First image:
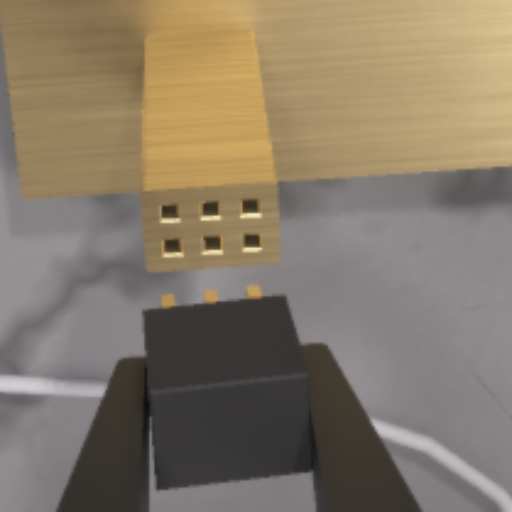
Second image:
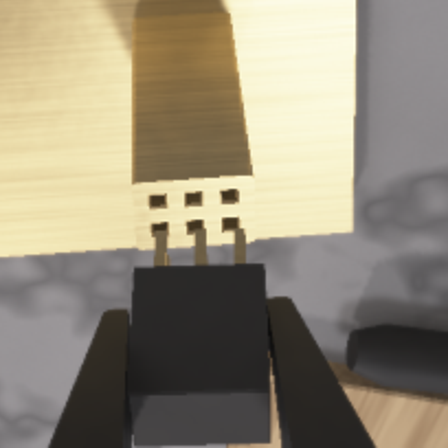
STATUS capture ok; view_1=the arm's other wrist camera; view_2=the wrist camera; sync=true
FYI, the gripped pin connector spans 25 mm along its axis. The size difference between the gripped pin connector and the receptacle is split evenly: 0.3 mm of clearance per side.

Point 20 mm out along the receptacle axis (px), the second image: (201, 318)
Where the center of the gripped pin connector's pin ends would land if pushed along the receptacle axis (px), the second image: (197, 188)
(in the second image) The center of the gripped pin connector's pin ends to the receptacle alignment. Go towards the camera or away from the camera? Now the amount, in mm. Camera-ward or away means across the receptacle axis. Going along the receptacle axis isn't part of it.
Away, 4.5 mm
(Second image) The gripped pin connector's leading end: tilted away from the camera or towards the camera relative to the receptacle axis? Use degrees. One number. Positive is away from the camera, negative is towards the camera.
-10
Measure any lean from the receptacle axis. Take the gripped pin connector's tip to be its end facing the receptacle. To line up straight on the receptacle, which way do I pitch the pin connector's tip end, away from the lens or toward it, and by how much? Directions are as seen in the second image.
Away from the lens, 10°
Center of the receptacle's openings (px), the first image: (211, 227)
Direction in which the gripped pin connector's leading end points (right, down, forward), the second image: [0.00, -0.59, 0.81]
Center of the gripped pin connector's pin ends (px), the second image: (201, 245)
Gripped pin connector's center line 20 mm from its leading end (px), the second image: (200, 383)
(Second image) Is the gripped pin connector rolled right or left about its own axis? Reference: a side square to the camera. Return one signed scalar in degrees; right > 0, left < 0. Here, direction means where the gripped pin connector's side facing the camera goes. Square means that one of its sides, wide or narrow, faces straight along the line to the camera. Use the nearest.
-3
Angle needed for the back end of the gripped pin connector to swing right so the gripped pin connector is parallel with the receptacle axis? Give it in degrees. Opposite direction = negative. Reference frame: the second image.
4
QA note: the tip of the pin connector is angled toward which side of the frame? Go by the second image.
Right
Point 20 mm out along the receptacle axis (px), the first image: (217, 330)
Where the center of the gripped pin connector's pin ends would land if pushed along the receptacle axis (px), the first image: (208, 258)
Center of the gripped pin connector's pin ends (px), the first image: (211, 315)
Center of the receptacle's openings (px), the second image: (194, 213)
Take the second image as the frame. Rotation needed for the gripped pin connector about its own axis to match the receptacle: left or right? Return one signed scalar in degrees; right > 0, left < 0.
0
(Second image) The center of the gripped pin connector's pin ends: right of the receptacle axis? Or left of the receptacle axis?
Right
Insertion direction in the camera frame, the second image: [-0.06, -0.45, 0.89]
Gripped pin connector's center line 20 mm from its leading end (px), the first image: (228, 408)
